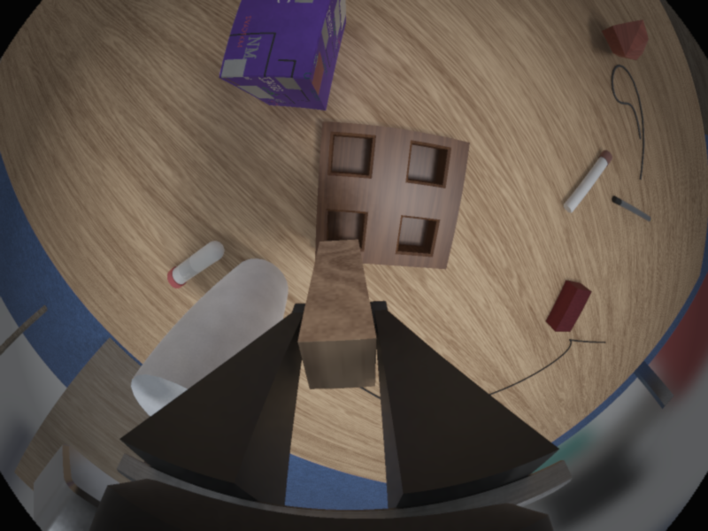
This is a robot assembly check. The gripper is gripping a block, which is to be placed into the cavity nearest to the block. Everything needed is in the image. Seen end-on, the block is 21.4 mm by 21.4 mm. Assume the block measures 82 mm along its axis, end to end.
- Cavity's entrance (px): (345, 230)
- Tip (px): (340, 258)
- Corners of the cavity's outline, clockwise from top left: (327, 211), (365, 214), (361, 249), (325, 246)
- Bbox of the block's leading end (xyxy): [319, 239, 359, 275]
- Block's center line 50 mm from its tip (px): (339, 307)
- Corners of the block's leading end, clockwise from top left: (319, 241), (358, 239), (359, 273), (323, 275)
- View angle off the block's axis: 23 degrees
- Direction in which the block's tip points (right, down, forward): [-0.05, -0.42, 0.91]
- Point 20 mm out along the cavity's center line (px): (344, 241)
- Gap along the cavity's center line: 23.5 mm
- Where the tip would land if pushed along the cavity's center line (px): (341, 244)
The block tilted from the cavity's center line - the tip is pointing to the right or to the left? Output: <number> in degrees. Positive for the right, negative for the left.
-1
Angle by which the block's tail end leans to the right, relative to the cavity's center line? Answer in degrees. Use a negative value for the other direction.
1
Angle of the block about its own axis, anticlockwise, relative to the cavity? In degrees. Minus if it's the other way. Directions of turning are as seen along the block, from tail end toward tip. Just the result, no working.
7
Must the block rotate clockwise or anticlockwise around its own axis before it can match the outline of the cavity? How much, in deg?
Clockwise, 7 degrees
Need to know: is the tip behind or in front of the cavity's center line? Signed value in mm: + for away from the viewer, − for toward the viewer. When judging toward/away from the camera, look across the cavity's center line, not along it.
9.3
